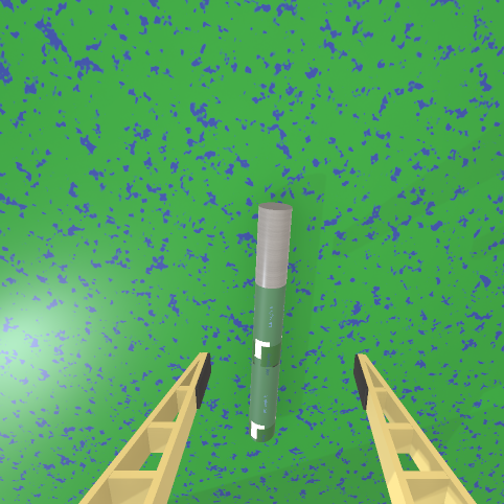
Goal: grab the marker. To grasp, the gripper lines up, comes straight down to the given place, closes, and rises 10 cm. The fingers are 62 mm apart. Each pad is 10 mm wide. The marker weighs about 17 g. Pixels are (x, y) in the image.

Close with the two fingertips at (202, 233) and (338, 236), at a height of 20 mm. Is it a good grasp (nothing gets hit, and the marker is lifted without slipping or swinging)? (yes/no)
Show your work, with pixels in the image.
Way in: clear.
Between the pads: nothing. They close 4 mm short of it.
Answer: no
